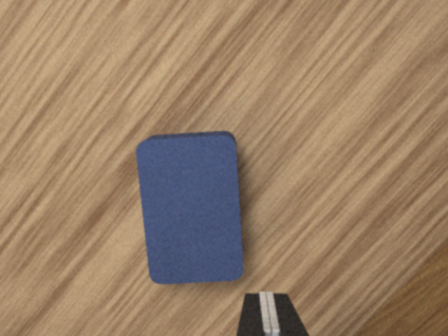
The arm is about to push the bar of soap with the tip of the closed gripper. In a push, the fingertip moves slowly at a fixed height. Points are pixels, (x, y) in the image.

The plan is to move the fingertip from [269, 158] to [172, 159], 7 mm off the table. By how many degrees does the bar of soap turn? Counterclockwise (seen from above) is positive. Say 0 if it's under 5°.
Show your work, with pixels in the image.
In the image, it goes mostly left.
The center of mass is at [193, 206].
The push's line passes above the center of mass.
Pushing left, above the center of mass, turns it counterclockwise.
Answer: 42
